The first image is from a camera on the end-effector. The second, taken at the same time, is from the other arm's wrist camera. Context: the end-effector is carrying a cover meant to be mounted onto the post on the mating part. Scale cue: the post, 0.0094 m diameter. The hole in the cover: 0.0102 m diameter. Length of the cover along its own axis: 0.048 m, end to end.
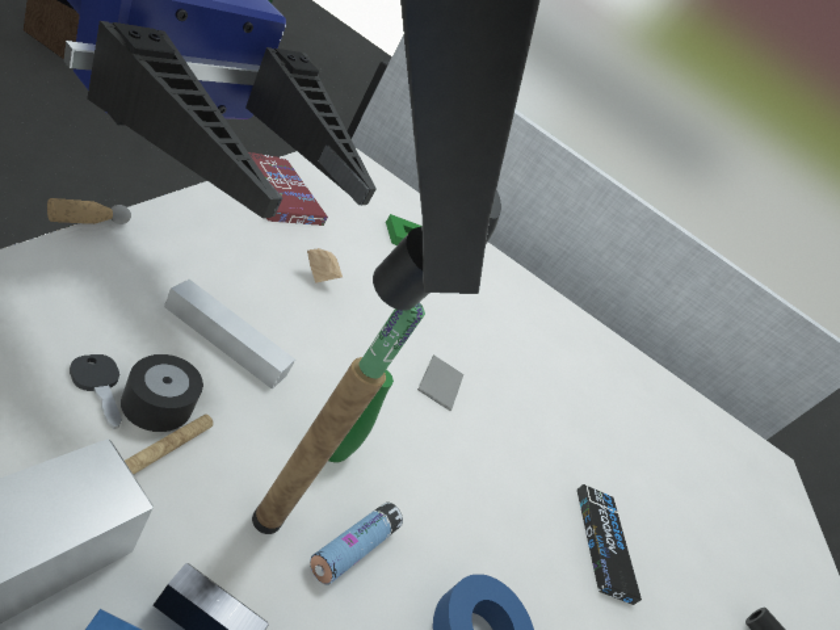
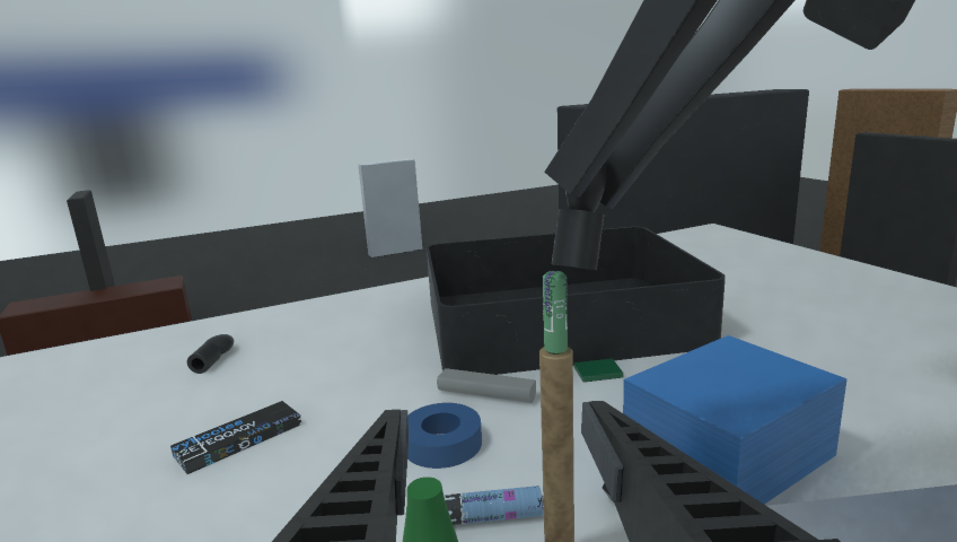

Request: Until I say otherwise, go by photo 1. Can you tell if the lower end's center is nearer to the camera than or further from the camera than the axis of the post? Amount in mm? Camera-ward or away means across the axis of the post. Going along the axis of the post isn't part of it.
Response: 3.3 mm nearer
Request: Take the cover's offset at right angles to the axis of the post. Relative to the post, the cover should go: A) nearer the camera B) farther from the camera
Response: B
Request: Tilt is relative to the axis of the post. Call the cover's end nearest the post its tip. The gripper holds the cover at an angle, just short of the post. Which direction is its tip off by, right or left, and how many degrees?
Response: Left, 9.2 degrees
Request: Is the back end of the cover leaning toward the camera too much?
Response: Yes
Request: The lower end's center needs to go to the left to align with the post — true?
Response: No
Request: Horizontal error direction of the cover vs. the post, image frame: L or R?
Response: L
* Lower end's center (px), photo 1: (396, 286)
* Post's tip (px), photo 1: (414, 305)
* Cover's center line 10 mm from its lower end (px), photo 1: (412, 270)
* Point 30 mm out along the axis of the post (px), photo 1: (463, 233)
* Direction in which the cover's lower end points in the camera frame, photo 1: [-0.52, 0.44, 0.73]
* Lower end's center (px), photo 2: (573, 267)
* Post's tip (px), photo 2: (554, 273)
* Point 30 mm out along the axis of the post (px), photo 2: (553, 197)
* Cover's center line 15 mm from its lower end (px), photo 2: (579, 227)
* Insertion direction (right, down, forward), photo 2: [0.05, 0.95, 0.30]
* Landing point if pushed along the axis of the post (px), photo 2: (574, 277)
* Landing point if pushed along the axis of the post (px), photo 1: (390, 295)
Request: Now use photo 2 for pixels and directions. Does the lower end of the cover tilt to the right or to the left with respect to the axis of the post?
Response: Left
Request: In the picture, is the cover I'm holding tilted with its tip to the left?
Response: Yes
